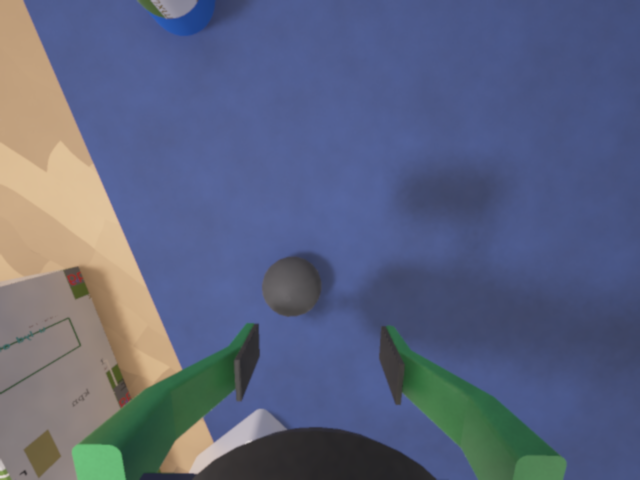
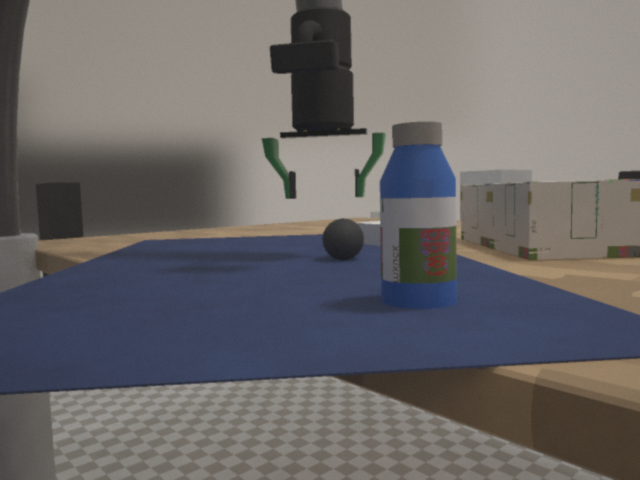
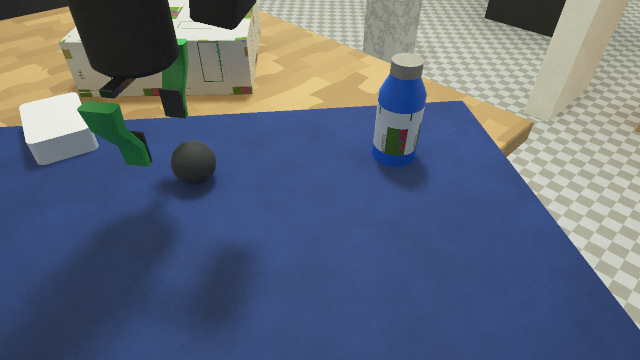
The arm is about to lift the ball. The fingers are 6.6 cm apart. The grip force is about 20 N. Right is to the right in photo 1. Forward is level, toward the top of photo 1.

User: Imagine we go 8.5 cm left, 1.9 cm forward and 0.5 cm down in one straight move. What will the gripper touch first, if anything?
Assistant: Nothing
